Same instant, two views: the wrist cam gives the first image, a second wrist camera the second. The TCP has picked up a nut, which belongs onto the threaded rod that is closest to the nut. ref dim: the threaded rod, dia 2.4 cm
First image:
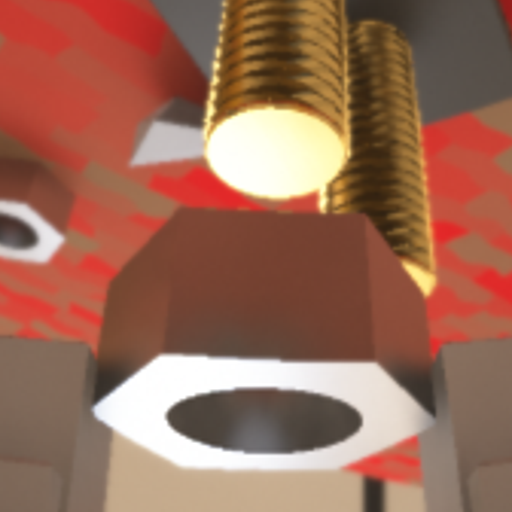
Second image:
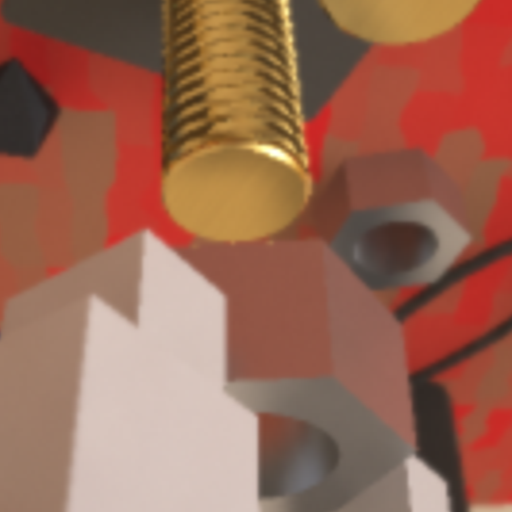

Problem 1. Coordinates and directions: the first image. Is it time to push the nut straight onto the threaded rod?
Yes. It's lined up and straight, so guide it straight on.
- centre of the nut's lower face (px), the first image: (267, 289)
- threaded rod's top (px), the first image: (275, 155)
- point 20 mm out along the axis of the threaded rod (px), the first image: (269, 260)
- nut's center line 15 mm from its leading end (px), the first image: (264, 386)
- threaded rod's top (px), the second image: (235, 197)
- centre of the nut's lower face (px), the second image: (242, 330)
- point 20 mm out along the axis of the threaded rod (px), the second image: (240, 301)
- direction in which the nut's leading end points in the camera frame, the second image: [0.01, -0.77, 0.64]
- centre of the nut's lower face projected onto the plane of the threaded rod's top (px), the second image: (235, 197)
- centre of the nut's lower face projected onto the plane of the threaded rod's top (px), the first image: (275, 155)
